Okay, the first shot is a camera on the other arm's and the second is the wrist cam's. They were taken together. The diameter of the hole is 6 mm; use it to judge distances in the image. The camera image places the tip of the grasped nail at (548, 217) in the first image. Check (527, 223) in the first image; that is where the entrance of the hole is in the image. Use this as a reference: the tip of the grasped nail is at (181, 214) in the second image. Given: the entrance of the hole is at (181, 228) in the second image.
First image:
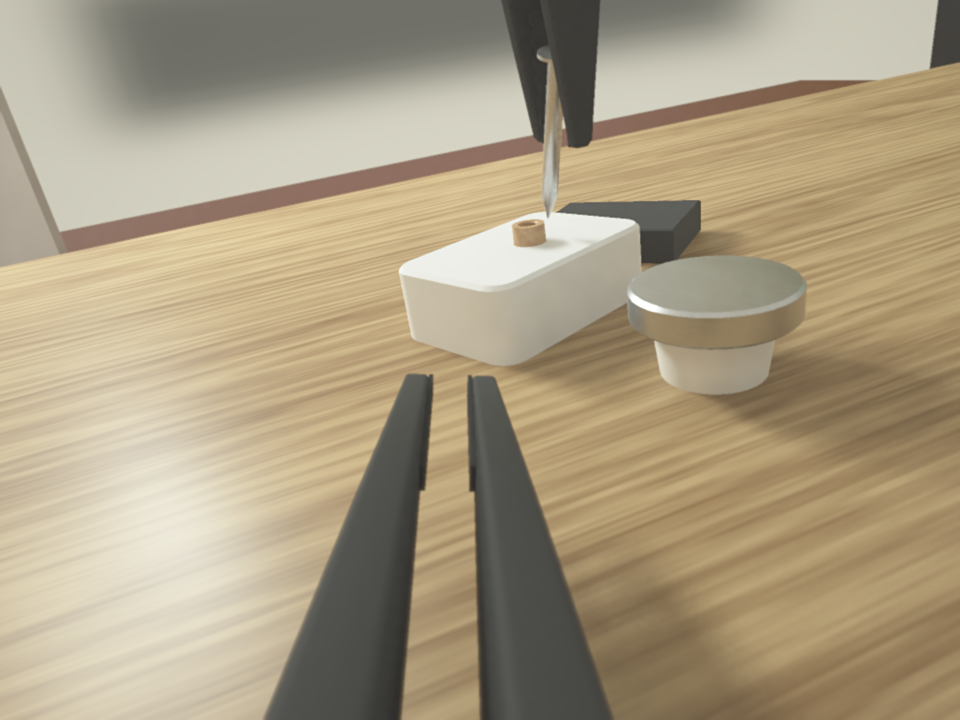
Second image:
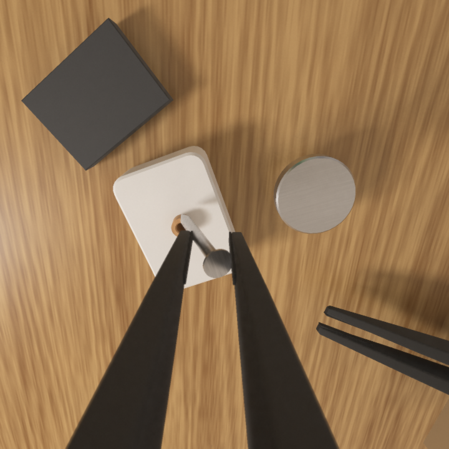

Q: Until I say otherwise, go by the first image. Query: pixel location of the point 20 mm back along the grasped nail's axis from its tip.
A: (551, 165)

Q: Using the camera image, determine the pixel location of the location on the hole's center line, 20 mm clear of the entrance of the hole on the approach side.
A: (521, 164)

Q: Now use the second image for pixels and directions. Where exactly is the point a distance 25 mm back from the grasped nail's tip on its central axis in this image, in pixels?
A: (195, 233)

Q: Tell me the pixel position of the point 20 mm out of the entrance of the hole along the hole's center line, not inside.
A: (177, 243)

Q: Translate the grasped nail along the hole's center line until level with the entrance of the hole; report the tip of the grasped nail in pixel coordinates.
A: (181, 214)

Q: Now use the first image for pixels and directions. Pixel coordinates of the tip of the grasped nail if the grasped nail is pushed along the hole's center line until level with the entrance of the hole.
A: (548, 218)

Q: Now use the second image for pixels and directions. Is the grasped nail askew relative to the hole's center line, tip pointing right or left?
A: left

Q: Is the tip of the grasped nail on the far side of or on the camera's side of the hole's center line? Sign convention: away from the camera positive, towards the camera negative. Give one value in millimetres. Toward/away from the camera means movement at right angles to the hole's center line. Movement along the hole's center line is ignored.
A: -7.6

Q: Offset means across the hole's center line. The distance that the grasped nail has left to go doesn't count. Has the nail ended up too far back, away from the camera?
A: No
